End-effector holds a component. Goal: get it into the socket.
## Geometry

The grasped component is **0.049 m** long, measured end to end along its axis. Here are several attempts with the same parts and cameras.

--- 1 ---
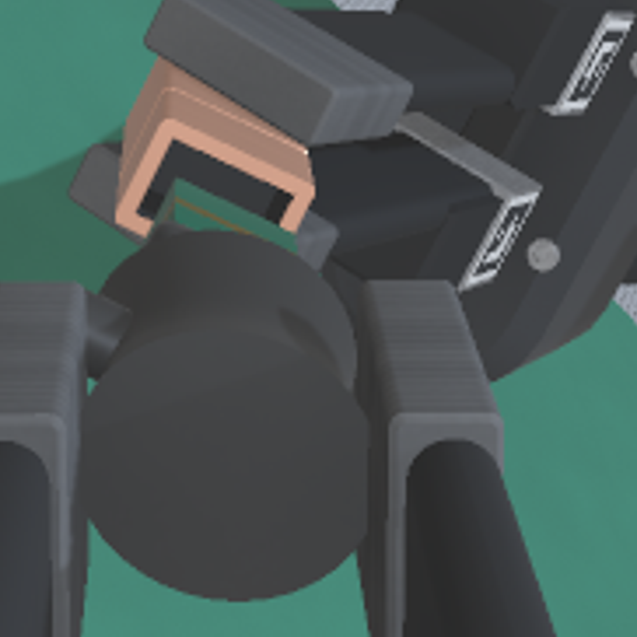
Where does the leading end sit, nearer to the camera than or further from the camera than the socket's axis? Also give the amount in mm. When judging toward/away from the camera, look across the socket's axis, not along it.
0.0 mm
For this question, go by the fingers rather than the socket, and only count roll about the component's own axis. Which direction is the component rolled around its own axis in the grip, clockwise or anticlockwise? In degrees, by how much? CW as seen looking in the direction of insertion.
26.6° clockwise
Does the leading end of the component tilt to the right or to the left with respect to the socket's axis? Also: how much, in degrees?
0.0°
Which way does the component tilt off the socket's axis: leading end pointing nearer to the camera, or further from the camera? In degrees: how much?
0.0°
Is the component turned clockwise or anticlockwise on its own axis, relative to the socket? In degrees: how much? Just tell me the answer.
0.3° clockwise
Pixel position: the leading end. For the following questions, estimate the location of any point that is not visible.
(217, 238)
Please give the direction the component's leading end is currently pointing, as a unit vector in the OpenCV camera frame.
[0.01, -0.19, 0.98]

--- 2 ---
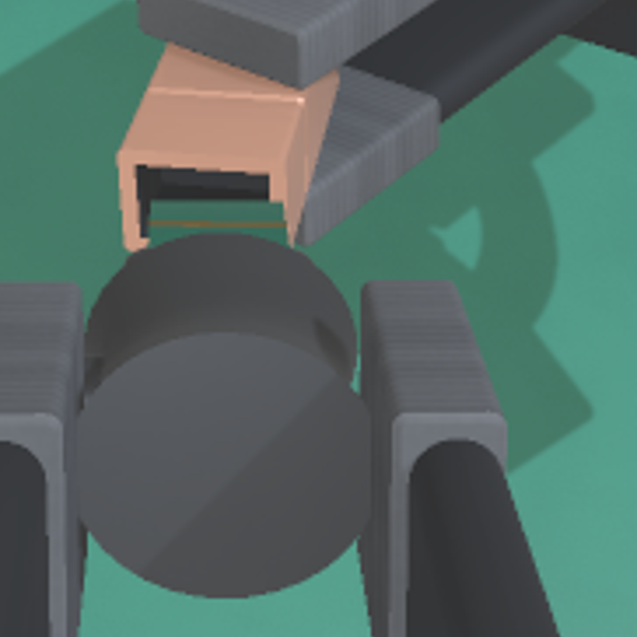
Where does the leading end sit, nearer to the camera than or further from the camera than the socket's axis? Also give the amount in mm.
3.6 mm nearer
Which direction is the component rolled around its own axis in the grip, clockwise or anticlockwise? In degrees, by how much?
1.1° clockwise
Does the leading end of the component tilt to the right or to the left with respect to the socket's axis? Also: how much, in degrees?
6.6° left
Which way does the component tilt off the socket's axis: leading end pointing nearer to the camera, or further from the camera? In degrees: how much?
18.7° further
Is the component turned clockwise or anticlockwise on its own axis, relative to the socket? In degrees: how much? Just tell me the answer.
2.1° clockwise
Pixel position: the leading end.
(216, 238)
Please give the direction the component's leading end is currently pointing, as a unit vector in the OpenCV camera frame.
[0.01, -0.19, 0.98]
